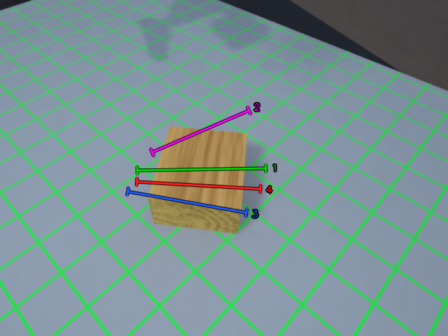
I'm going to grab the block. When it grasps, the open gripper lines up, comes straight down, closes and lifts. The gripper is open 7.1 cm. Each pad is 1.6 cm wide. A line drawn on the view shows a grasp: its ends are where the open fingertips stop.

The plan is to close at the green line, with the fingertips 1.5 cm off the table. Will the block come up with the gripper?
Yes.
